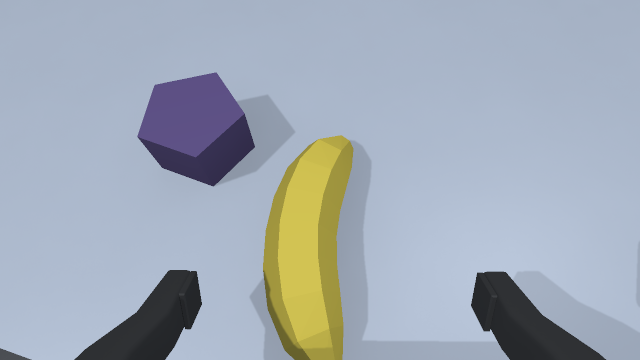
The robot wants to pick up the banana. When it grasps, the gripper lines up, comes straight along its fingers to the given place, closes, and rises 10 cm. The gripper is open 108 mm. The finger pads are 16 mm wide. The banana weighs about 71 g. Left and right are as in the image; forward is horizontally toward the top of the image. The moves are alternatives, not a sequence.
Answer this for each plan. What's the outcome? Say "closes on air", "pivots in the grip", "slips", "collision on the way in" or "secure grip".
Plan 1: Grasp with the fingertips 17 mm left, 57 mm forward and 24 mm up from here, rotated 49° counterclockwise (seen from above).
closes on air
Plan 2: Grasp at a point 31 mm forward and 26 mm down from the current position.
secure grip
